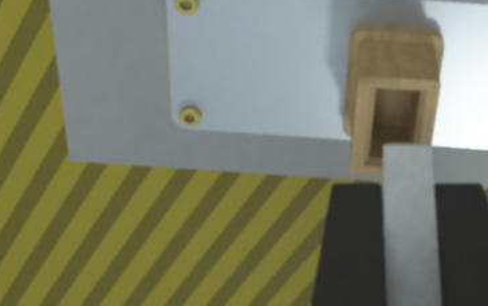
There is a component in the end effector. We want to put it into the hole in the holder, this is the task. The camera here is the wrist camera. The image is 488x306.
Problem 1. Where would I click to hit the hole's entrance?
(394, 129)
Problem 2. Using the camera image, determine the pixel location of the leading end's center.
(405, 162)
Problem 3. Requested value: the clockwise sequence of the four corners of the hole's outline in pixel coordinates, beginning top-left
(376, 92), (421, 95), (411, 164), (368, 161)
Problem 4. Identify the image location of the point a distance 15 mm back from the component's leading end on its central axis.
(408, 251)
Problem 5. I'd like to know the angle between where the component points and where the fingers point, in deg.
27°
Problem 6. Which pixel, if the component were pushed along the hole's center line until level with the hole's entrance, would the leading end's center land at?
(401, 107)
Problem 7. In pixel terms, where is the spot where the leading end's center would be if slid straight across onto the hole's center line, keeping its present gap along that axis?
(397, 186)
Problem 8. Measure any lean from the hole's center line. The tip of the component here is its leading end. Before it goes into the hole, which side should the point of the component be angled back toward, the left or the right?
It should be angled back toward the left.
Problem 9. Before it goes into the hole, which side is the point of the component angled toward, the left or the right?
It's angled toward the right.
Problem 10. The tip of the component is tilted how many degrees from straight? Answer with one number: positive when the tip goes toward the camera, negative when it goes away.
+20°
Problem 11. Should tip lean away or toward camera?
away
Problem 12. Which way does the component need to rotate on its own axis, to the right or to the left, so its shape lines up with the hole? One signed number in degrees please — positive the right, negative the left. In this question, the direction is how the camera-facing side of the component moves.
+4
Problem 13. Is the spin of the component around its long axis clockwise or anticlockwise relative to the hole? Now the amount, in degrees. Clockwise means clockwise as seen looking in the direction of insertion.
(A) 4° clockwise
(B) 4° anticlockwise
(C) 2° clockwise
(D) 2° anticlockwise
B
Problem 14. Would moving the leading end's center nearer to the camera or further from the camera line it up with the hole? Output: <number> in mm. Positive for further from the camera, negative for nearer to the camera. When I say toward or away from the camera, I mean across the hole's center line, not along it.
+5.5
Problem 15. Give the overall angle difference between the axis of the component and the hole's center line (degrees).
21°
